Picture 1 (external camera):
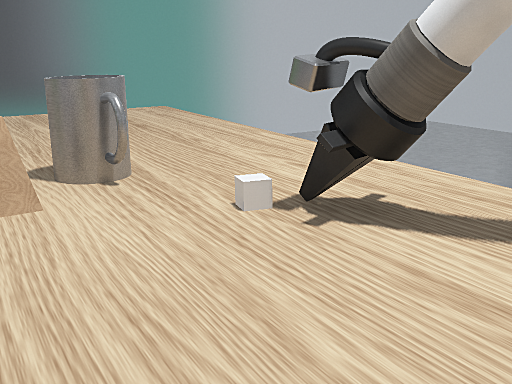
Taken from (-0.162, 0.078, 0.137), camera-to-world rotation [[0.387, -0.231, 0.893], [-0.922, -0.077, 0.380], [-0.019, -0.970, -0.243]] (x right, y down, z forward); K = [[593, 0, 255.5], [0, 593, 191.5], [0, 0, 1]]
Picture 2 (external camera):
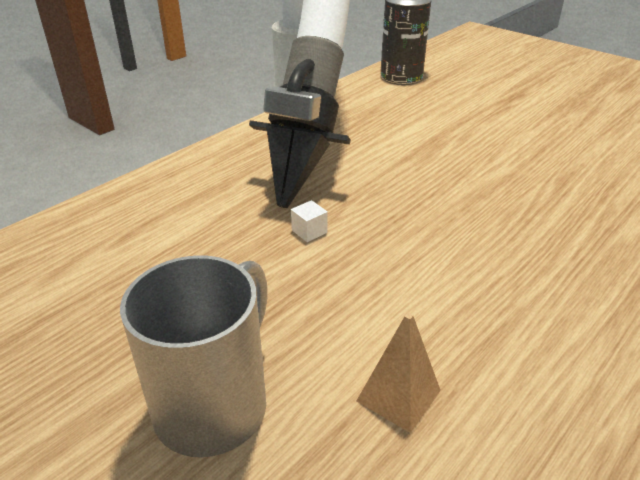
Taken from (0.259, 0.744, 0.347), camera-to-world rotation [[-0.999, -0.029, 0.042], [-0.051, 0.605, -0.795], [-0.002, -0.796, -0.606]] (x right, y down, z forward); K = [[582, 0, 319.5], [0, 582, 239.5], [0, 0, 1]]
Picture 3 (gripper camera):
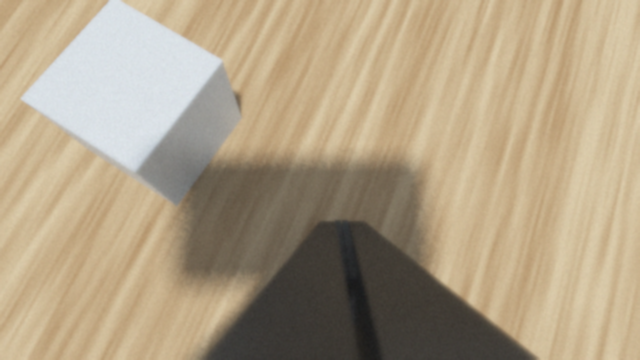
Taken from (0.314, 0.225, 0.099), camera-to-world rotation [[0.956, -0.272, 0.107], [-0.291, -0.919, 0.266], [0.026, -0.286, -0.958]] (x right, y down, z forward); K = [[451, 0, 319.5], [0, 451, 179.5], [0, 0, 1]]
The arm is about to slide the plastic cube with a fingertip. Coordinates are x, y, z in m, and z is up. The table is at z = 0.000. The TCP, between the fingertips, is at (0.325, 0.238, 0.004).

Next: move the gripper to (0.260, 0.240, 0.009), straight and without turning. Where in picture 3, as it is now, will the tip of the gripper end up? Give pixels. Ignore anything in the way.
(10, 322)

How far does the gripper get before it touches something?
All the way

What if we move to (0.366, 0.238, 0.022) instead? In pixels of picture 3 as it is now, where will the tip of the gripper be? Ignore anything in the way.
(562, 161)

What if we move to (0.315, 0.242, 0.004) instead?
(287, 237)
